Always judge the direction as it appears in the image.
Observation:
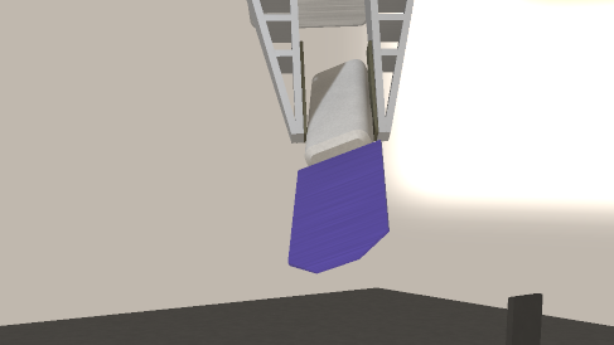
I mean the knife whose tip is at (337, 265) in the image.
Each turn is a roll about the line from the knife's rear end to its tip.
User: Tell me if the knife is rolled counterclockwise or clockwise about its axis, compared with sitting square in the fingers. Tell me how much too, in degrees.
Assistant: counterclockwise, 24°
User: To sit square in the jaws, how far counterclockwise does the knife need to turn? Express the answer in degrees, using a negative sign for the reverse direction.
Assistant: -24
